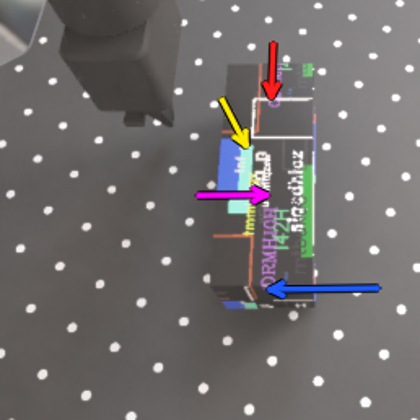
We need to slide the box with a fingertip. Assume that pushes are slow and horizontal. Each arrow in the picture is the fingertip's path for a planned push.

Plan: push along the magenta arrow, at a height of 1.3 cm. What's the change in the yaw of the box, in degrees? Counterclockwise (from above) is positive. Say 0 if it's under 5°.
0

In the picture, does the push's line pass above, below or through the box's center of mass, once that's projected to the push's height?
Through it

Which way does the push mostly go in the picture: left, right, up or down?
right

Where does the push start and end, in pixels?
From [198, 195] to [266, 194]
